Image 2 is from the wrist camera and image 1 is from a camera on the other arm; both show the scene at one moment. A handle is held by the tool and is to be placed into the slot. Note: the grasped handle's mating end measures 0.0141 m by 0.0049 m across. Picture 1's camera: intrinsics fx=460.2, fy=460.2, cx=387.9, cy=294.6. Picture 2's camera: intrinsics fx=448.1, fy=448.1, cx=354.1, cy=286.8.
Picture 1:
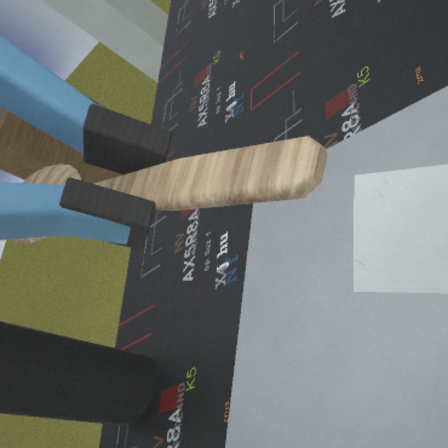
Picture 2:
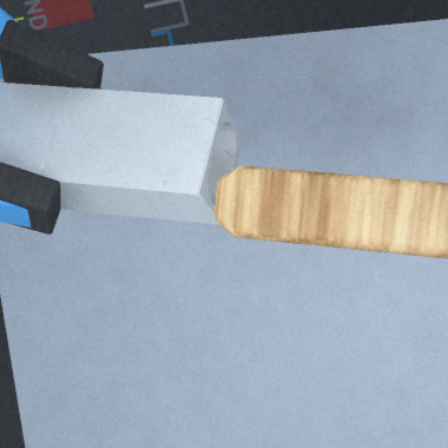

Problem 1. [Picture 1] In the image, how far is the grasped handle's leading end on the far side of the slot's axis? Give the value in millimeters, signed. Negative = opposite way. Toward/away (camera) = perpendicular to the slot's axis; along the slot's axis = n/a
-7.3

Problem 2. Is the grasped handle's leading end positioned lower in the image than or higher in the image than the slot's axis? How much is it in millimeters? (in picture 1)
16.0 mm higher

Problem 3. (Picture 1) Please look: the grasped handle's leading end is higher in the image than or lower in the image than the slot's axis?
Higher

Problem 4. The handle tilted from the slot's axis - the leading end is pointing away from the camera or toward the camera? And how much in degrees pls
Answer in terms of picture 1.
0 degrees

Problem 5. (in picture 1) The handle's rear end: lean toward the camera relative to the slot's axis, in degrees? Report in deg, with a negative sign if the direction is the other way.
0

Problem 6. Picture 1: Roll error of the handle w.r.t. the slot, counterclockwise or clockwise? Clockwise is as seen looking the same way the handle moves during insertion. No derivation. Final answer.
Counterclockwise

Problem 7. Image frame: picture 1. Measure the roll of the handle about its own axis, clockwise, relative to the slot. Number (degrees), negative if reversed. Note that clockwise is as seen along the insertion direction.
-18
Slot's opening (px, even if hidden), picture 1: (370, 237)
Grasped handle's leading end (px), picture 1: (320, 164)
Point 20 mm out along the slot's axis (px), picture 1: (299, 240)
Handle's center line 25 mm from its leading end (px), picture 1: (233, 176)
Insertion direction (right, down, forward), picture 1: [0.88, 0.02, -0.47]
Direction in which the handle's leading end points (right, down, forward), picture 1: [0.88, 0.02, -0.47]
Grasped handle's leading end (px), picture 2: (218, 199)
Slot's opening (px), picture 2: (223, 163)
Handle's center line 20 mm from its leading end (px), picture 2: (317, 209)
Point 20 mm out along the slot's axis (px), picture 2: (307, 171)
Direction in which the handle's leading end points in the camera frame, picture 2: [-0.99, -0.11, 0.10]
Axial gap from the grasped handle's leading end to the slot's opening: 6.0 mm
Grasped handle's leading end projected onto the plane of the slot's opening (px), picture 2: (189, 197)
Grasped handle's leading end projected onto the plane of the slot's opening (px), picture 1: (345, 161)

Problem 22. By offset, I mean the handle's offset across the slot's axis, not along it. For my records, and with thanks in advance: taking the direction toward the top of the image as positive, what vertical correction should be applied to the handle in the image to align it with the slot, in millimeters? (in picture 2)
+7.5 mm

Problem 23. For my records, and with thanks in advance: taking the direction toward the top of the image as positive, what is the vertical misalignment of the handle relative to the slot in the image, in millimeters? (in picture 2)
-7.5 mm
